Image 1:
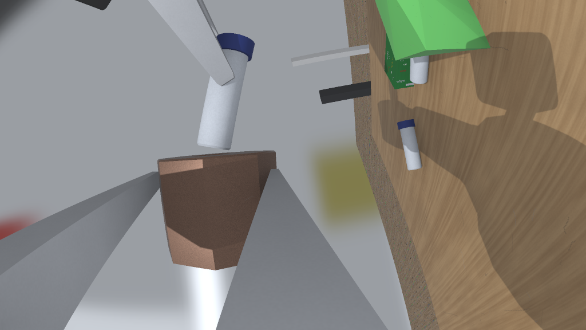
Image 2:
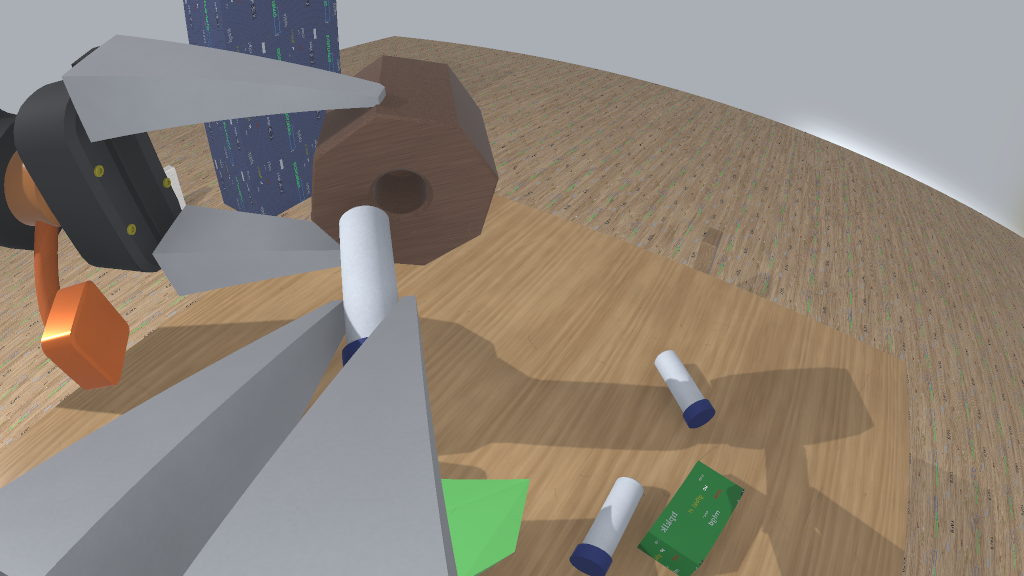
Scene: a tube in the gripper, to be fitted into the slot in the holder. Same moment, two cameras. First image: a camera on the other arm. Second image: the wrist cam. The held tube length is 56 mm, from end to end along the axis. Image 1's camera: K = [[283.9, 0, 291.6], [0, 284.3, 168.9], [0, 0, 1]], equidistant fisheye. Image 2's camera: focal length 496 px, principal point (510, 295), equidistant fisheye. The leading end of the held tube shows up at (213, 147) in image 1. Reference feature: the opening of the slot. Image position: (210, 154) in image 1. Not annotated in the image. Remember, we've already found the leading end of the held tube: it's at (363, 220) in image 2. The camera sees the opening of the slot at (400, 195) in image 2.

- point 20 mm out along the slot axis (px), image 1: (208, 118)
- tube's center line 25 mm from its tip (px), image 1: (222, 98)
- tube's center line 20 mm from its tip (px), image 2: (367, 269)
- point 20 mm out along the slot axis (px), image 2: (400, 234)
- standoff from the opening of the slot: 3.7 mm
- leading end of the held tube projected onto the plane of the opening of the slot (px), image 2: (364, 213)
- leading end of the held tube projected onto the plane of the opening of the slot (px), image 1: (214, 155)

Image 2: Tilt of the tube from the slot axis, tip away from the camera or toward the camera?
toward

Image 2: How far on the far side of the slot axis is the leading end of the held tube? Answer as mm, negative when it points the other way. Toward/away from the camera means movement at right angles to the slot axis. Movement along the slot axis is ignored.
8.1

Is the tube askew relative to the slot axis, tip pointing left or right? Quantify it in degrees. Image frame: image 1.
14° left

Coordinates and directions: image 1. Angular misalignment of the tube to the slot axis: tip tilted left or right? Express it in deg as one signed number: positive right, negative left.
-14
